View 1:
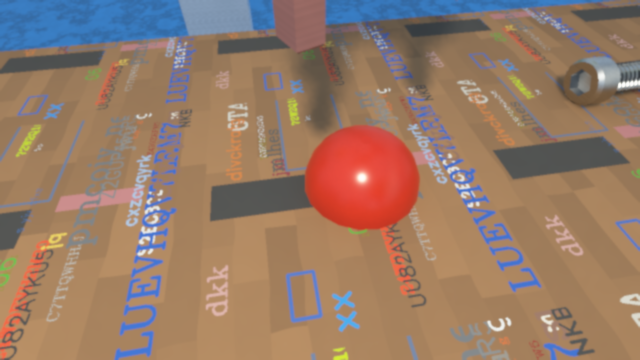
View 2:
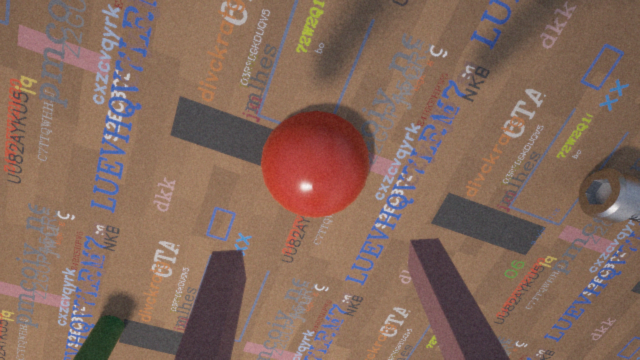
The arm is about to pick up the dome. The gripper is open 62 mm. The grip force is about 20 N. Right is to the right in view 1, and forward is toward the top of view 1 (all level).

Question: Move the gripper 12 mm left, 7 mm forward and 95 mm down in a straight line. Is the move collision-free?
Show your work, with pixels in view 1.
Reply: Path of the gripper's tip: (384, 16) to (340, 173)
Height above the table: 94 mm to -1 mm
After 80 mm, a finger hits the dome at (397, 139).
Answer: No.
